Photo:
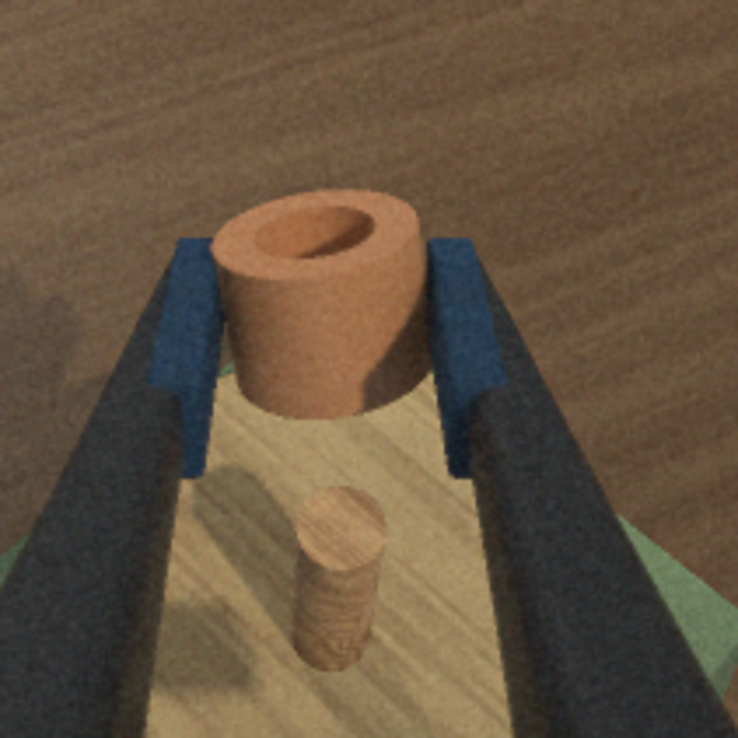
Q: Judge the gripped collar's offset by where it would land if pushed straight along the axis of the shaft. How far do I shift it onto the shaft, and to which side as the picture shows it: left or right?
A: 3 mm to the right
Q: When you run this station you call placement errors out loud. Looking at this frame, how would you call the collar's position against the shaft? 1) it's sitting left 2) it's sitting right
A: 1
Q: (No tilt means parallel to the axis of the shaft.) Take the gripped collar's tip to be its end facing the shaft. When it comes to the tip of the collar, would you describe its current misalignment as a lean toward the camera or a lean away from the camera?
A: Toward
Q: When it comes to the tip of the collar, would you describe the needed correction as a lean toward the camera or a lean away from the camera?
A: Away
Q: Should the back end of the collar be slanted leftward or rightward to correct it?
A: It should be slanted rightward.
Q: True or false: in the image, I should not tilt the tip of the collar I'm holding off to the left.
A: False
